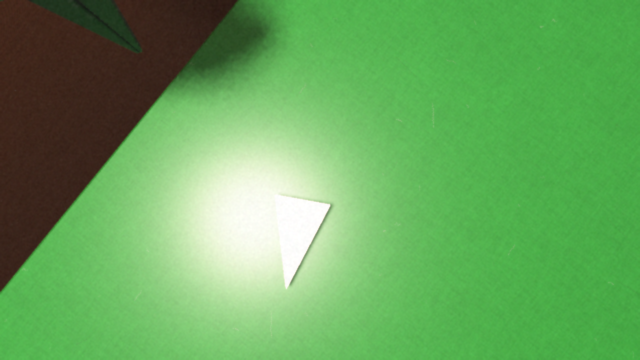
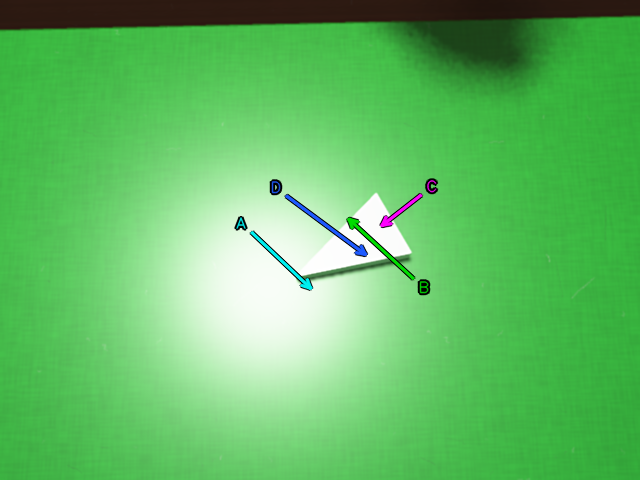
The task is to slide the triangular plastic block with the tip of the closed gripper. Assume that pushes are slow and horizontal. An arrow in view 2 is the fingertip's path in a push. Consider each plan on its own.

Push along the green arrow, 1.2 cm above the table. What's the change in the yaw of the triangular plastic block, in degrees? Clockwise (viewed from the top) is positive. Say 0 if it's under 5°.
-50

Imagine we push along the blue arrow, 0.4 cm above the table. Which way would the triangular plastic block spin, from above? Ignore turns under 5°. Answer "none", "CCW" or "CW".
CCW

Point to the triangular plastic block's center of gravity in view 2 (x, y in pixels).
(360, 243)

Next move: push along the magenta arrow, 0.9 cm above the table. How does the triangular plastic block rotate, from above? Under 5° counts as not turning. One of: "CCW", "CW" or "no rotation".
no rotation
